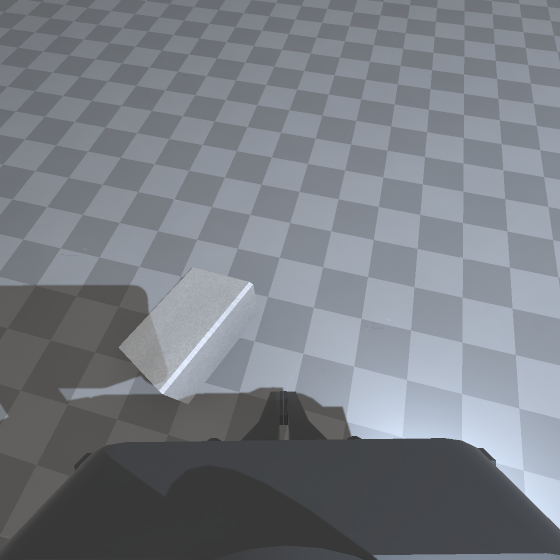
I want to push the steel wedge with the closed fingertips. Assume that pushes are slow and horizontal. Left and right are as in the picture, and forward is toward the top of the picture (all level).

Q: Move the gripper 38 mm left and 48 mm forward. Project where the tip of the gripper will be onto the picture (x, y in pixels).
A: [206, 291]

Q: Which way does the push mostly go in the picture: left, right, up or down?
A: up

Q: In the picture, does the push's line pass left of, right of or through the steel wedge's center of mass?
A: Right of it

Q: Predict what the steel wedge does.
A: It slides, and turns counterclockwise by about 30° (seen from above).
